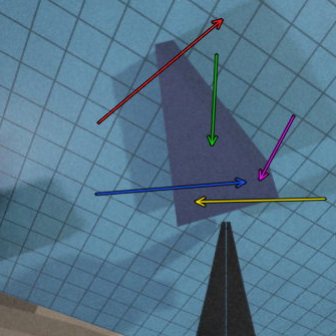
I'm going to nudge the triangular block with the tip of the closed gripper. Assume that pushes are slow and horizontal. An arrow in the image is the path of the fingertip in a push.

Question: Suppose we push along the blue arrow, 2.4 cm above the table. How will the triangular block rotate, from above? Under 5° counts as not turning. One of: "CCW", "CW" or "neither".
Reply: CCW
